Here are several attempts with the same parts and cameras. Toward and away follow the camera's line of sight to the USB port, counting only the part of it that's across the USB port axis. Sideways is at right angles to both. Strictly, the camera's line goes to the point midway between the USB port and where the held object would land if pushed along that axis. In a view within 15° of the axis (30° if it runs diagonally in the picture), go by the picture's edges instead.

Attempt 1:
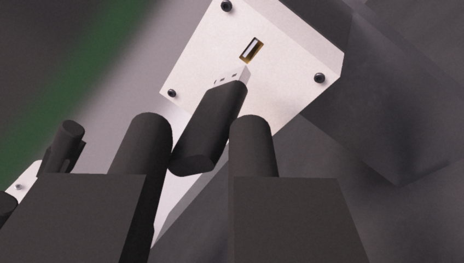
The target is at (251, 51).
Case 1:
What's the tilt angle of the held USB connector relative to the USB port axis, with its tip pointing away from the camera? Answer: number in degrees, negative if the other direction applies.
+2
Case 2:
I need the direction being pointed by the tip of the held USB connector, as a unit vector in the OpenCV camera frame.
[0.27, -0.65, 0.71]

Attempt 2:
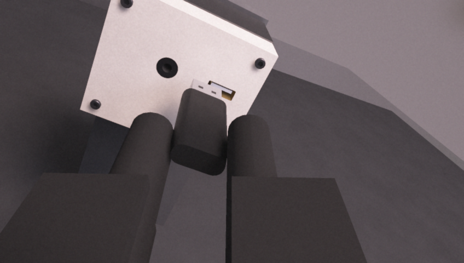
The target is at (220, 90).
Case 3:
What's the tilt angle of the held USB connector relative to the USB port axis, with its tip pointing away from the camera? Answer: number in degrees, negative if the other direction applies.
0
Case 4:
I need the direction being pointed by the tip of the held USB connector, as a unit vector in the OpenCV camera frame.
[-0.03, -0.51, 0.86]

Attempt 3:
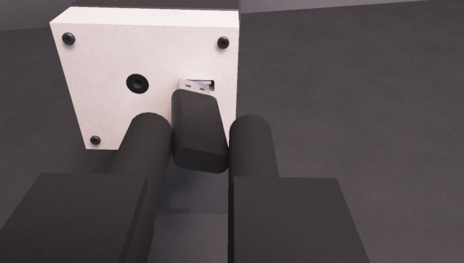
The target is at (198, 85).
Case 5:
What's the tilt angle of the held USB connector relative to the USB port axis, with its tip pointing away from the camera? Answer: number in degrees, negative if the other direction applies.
+5
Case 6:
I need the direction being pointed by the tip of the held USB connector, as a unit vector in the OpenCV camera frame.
[-0.15, -0.53, 0.83]

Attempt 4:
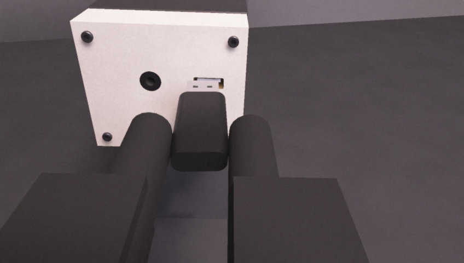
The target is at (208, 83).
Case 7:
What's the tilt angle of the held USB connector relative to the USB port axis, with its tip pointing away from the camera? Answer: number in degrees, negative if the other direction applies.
+1
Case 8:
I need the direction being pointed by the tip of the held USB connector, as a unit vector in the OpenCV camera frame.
[-0.05, -0.54, 0.84]

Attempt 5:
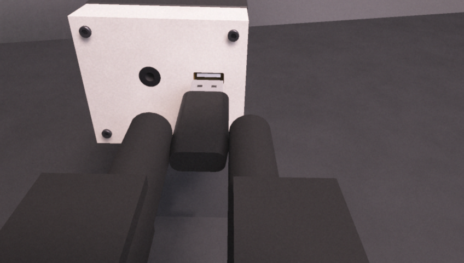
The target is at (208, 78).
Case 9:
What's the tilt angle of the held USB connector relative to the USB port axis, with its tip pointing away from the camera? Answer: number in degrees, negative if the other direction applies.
0
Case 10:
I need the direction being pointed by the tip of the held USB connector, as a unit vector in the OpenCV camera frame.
[0.00, -0.55, 0.84]

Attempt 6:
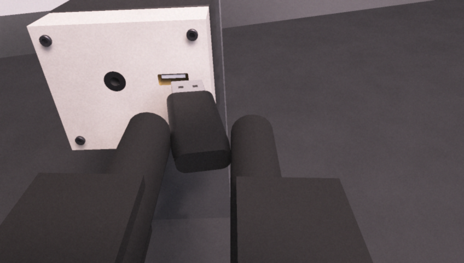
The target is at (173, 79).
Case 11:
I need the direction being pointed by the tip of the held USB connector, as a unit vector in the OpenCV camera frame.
[-0.21, -0.54, 0.82]

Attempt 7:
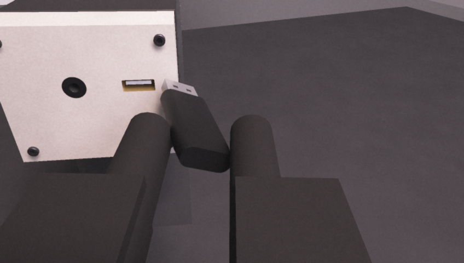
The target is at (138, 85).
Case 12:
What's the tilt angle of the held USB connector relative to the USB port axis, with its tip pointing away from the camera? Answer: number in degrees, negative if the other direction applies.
+2
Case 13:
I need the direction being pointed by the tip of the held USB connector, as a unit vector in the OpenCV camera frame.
[-0.30, -0.52, 0.80]

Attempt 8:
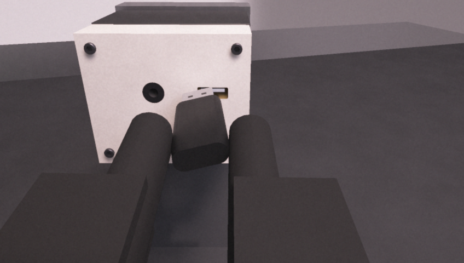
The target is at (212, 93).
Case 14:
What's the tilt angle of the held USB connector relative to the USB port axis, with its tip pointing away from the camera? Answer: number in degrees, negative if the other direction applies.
+2
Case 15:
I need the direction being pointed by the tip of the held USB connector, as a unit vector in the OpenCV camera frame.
[-0.10, -0.44, 0.89]
